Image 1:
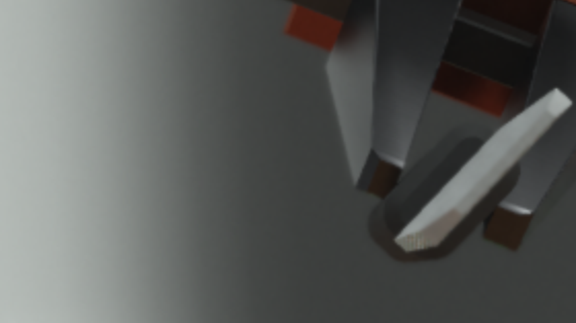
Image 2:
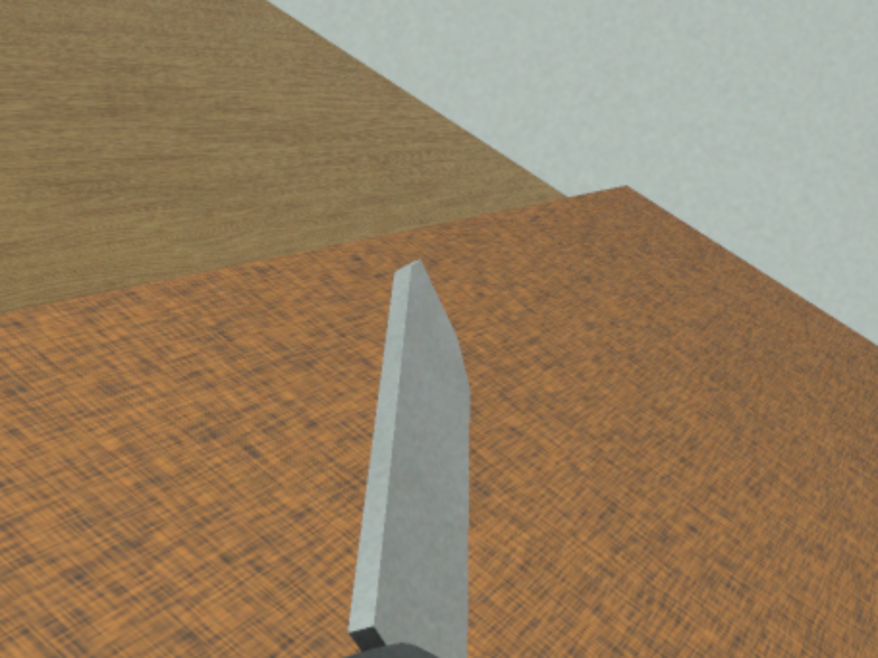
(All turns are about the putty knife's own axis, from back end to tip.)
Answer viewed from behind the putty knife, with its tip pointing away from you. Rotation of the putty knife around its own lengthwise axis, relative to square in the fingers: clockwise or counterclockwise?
counterclockwise
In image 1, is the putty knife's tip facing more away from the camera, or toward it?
toward
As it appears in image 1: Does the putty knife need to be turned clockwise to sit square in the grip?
no
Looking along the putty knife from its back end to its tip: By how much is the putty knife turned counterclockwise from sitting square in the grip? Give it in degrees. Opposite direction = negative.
+21.3
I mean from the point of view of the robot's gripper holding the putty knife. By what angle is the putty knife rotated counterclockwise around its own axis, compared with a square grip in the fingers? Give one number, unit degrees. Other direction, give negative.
+21.3
